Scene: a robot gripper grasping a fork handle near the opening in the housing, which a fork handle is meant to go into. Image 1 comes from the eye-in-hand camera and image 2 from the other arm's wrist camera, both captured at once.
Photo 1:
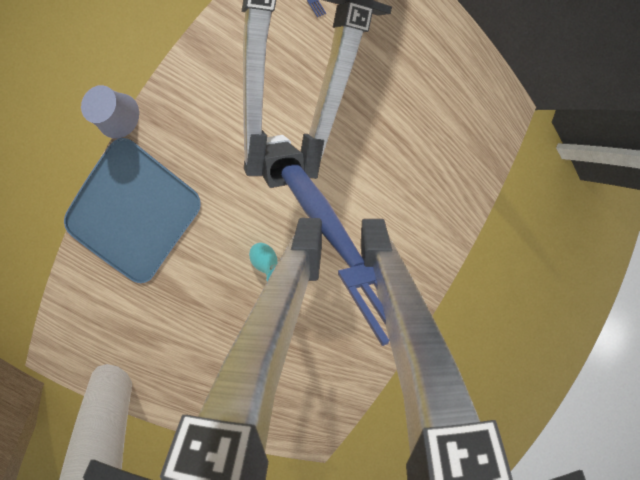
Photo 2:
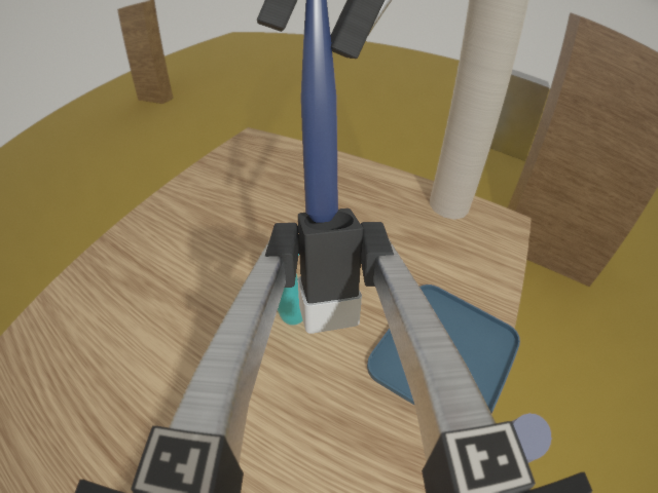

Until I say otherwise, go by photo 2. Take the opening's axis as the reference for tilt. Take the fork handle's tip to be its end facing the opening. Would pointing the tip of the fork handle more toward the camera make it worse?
Yes
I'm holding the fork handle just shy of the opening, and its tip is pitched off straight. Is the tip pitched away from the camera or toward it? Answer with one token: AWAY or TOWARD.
TOWARD
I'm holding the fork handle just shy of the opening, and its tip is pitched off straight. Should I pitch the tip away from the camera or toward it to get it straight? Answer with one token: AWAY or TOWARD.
AWAY
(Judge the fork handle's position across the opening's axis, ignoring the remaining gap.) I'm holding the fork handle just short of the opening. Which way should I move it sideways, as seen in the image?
Right.
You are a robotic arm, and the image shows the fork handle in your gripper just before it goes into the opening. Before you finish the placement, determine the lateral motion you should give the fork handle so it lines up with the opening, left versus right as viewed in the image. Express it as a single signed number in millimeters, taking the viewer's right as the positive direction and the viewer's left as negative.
+3.0 mm
